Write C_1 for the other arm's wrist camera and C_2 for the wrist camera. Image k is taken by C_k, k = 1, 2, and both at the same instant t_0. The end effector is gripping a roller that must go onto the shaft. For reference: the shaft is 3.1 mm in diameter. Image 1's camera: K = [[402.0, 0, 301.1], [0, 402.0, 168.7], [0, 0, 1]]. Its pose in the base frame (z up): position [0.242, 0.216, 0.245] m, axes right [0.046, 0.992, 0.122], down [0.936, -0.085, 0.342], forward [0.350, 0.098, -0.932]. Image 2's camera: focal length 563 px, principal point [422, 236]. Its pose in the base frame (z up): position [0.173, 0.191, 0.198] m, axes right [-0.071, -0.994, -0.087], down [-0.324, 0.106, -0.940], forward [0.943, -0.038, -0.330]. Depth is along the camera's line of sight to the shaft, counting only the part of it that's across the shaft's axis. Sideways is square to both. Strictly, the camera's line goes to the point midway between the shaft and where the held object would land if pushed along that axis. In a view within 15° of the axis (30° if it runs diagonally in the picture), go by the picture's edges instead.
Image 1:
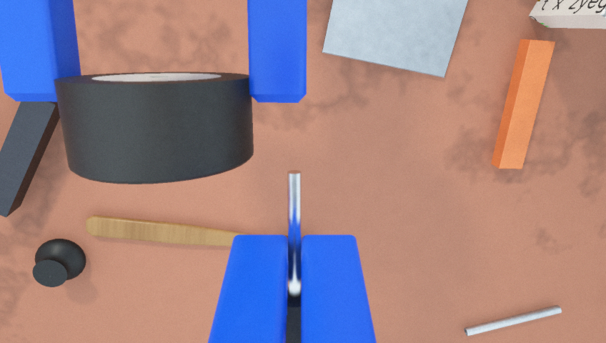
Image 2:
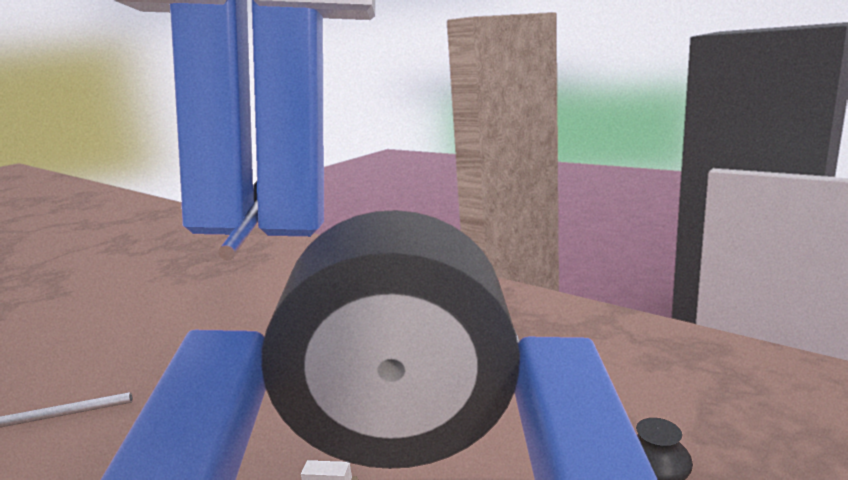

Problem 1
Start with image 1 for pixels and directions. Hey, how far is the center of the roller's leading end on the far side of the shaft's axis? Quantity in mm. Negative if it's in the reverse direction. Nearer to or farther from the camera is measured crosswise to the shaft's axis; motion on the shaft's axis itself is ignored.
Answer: 17.1
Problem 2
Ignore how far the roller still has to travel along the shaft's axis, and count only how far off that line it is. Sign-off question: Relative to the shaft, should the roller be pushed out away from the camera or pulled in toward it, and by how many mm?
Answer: In toward the camera, 17.1 mm
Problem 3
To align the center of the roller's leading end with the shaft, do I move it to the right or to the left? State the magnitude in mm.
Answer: 28.5 mm right
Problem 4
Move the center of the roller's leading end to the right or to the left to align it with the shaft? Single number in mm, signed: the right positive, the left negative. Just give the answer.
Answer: 28.5
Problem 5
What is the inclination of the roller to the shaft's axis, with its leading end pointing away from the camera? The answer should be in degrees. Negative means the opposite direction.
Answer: 0
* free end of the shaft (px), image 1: [294, 172]
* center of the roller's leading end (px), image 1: [167, 157]
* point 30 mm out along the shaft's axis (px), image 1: [293, 25]
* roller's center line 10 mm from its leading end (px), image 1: [163, 117]
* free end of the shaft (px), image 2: [226, 253]
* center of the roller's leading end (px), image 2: [394, 310]
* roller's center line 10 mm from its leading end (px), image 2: [392, 338]
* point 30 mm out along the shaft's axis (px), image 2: [161, 344]
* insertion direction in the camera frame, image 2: [-0.02, -0.39, 0.92]
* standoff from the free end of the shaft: 0.2 mm
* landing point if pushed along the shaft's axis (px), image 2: [394, 309]
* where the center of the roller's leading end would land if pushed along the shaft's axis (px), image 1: [167, 158]
